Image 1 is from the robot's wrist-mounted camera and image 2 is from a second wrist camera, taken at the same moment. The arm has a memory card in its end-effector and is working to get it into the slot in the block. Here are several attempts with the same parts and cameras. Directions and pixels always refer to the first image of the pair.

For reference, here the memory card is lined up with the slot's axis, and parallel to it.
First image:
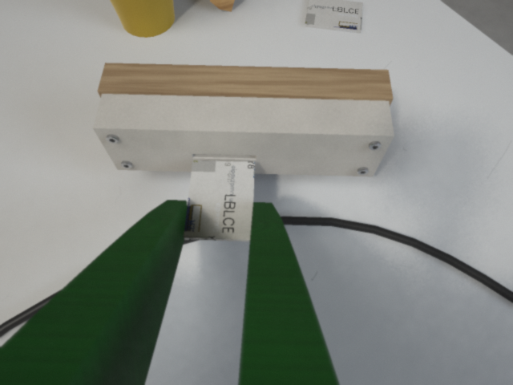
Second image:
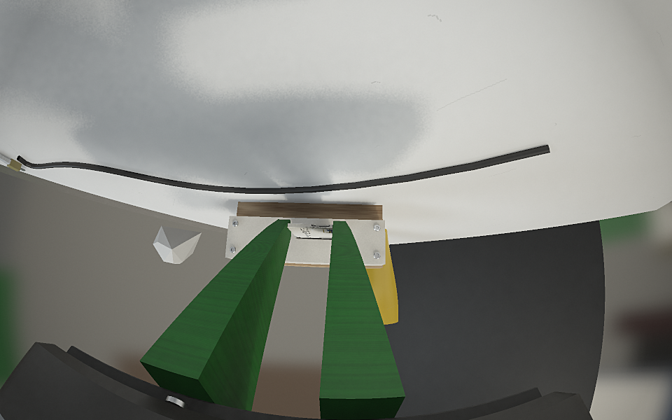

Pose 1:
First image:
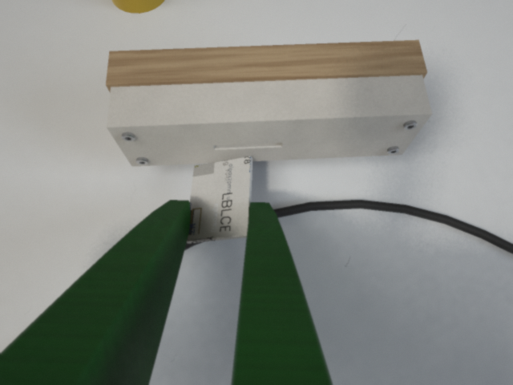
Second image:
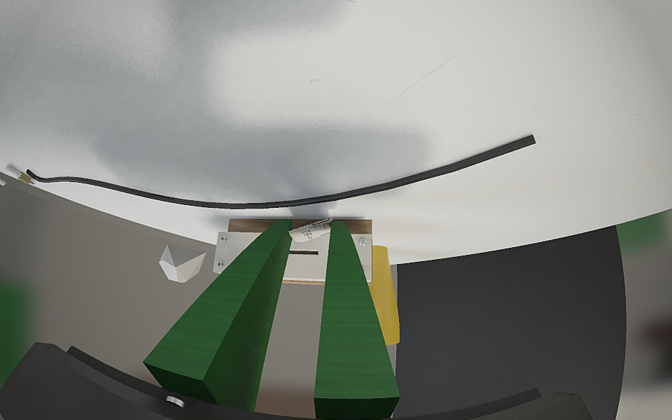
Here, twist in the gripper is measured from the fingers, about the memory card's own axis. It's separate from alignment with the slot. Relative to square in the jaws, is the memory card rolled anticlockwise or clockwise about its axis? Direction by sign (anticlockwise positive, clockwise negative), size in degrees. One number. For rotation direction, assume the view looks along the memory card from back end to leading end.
20
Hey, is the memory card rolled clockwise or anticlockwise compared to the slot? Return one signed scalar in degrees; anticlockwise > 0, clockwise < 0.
20
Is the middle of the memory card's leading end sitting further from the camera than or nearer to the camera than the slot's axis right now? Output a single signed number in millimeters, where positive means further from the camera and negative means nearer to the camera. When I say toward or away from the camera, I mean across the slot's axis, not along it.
10.7
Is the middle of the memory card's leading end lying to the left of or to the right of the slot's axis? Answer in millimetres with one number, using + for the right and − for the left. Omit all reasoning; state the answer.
-9.7
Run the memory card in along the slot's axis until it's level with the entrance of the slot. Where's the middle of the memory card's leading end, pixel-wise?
(222, 160)
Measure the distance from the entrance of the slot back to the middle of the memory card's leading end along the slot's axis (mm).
0.8

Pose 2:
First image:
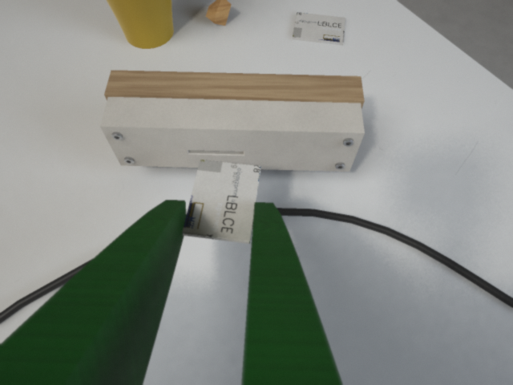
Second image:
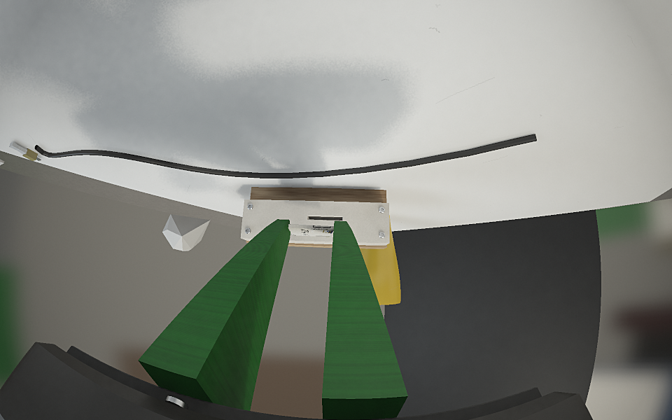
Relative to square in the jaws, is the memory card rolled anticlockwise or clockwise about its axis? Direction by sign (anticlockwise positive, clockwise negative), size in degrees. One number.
0
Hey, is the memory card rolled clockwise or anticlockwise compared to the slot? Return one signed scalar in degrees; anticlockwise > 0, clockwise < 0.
0
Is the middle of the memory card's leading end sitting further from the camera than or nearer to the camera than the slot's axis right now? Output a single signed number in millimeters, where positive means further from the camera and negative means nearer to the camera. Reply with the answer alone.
-15.0
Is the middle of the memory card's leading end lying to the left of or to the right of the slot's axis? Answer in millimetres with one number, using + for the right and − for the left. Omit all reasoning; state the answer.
6.3
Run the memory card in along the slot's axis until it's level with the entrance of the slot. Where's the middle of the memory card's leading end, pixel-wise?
(232, 133)
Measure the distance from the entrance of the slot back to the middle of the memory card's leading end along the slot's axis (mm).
14.8

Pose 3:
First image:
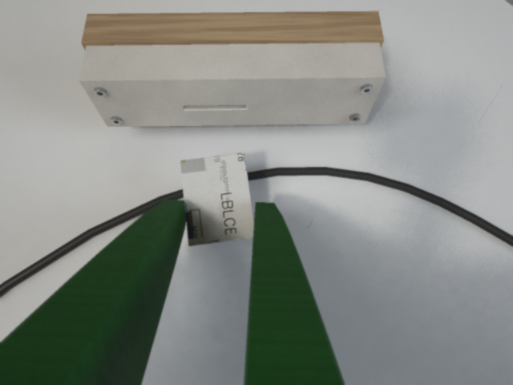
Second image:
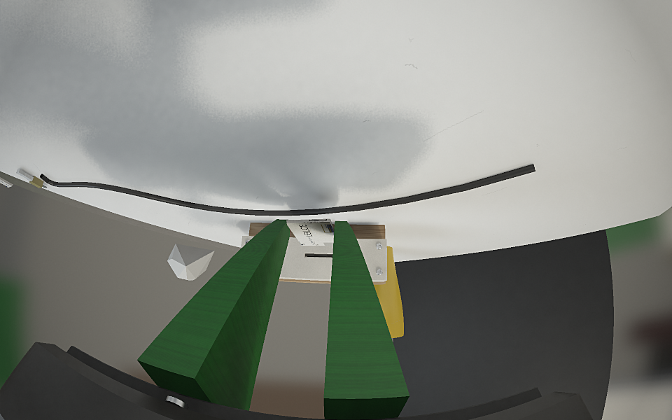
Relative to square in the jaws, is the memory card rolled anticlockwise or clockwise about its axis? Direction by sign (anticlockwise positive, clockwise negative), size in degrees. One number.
-1
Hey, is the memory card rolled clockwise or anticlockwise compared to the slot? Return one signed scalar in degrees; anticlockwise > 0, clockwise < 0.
0
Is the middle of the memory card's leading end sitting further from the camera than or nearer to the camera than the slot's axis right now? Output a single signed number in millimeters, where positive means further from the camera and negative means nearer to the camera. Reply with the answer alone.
3.9
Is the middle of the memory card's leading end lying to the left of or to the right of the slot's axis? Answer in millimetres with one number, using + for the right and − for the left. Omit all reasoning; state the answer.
-0.5
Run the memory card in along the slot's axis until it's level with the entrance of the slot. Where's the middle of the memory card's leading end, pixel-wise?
(213, 113)
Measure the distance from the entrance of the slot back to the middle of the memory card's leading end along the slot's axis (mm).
19.7

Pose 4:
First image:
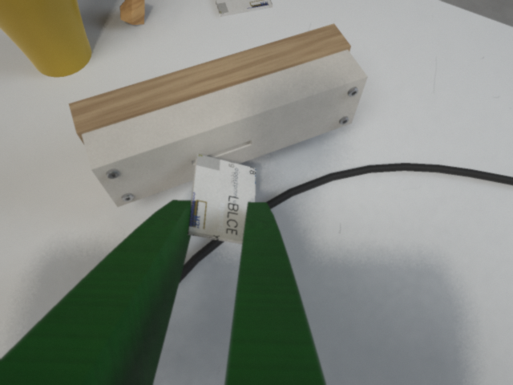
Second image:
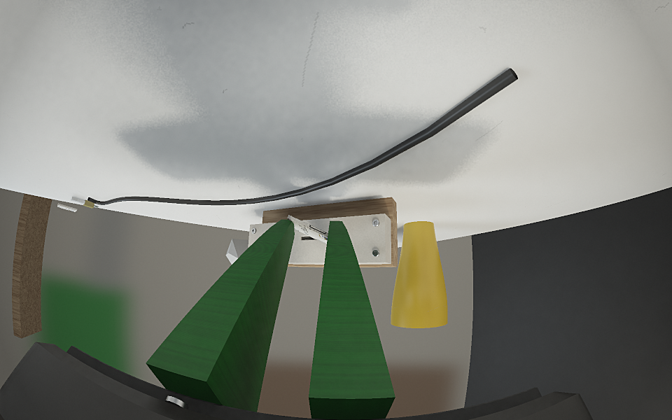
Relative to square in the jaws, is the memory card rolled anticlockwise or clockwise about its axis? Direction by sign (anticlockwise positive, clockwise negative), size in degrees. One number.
-24
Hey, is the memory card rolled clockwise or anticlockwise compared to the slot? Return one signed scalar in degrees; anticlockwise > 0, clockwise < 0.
-24
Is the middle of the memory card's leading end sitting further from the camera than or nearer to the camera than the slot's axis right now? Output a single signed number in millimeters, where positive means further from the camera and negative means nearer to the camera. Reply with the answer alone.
0.0
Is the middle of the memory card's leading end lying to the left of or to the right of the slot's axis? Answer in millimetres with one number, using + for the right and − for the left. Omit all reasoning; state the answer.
0.0
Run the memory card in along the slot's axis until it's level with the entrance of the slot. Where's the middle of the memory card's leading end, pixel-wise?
(222, 152)
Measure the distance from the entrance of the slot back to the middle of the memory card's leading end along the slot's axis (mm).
4.8
